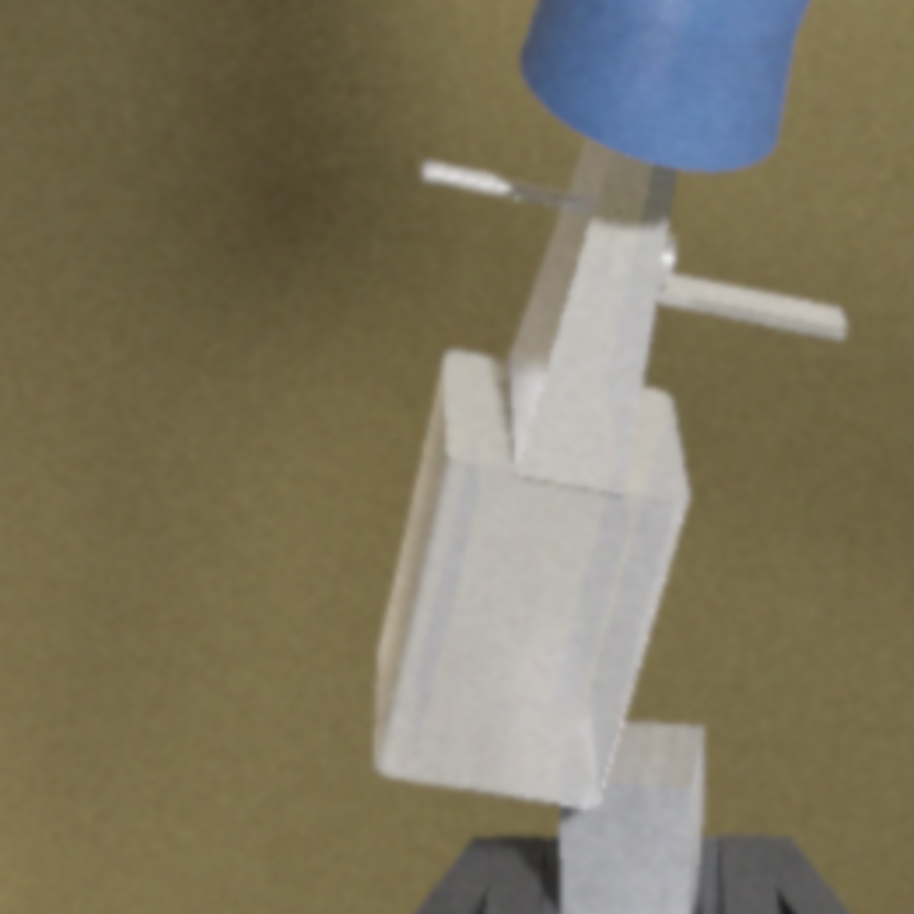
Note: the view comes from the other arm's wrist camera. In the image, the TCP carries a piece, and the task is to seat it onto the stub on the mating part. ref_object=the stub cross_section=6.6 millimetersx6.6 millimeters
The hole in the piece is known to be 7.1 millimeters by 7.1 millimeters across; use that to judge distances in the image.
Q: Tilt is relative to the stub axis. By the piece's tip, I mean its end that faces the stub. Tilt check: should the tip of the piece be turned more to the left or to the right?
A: right

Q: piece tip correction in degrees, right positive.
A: 14

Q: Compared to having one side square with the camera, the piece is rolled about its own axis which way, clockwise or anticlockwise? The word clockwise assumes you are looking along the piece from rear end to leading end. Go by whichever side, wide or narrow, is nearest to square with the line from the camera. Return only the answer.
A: anticlockwise

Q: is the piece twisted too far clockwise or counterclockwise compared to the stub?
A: counterclockwise

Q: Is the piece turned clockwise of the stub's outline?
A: No.

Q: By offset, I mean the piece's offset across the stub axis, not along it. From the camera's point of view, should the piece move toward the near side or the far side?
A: Toward the far side.

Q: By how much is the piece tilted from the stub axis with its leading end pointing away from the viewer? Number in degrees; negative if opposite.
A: +6

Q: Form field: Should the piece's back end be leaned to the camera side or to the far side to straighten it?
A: The back end should be leaned 6° to the far side.
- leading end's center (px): (484, 731)
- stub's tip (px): (633, 753)
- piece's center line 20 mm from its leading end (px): (575, 378)
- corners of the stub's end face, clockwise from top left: (578, 719), (703, 726), (691, 788), (560, 780)
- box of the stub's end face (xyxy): [560, 719, 703, 788]
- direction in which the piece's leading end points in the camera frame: [-0.24, 0.81, 0.53]
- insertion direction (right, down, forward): [0.00, 0.88, 0.47]
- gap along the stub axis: 1.9 mm
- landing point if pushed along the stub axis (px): (485, 764)
